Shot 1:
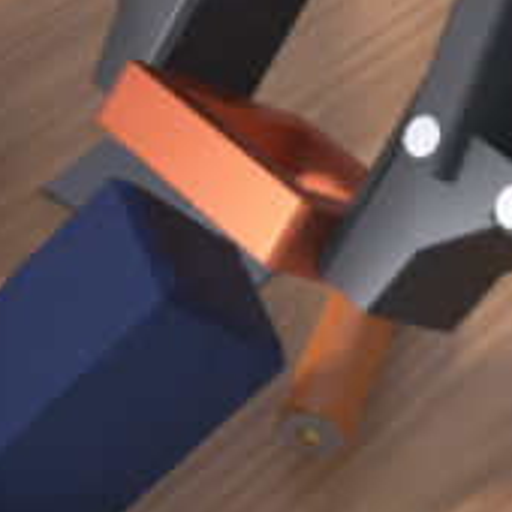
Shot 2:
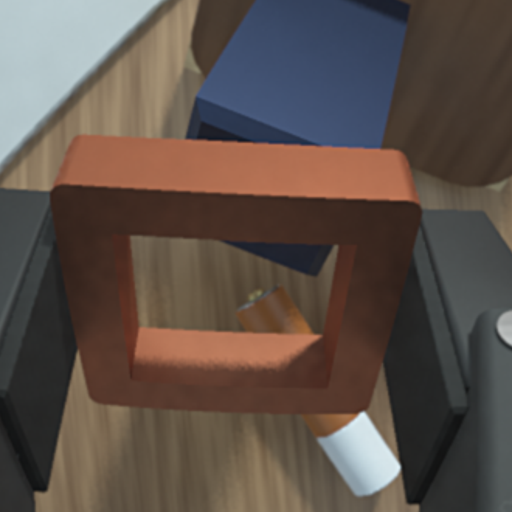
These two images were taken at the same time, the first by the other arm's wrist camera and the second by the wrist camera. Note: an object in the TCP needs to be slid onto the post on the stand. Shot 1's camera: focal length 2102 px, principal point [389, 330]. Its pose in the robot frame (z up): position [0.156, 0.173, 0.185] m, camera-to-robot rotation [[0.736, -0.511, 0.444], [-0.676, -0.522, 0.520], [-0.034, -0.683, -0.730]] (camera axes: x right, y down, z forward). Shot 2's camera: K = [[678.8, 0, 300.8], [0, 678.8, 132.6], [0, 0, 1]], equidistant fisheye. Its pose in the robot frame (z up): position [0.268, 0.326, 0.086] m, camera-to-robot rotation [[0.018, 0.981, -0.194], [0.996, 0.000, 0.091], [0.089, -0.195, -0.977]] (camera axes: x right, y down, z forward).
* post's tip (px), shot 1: [208, 263]
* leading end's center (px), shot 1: [269, 216]
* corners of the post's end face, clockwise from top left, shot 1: [134, 182], [235, 244], [282, 344], [179, 285]
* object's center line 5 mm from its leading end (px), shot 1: [289, 182]
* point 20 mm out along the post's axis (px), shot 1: [323, 157]
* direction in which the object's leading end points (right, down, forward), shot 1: [-0.51, 0.83, 0.23]
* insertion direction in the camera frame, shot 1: [-0.72, 0.64, 0.28]
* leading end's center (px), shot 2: [233, 266]
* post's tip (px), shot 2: [257, 204]
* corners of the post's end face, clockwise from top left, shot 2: [201, 120], [355, 181], [306, 274], [175, 223]
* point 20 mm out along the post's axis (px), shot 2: [206, 330]
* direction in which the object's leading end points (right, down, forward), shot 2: [-0.05, -0.54, 0.84]
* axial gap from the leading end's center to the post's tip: 9.6 mm
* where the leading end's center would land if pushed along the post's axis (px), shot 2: [255, 210]
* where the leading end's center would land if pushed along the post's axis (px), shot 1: [215, 267]
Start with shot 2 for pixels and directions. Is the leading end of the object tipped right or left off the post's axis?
left
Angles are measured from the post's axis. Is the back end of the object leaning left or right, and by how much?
Right, 13°
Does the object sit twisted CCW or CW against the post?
It sits twisted 12° CCW.
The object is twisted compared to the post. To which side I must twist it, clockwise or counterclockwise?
Clockwise
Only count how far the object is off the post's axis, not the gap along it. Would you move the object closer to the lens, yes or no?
Yes
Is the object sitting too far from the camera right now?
Yes
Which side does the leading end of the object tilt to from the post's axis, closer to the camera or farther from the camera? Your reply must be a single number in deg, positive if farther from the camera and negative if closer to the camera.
10
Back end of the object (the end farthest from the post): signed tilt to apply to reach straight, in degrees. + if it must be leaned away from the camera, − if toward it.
10°
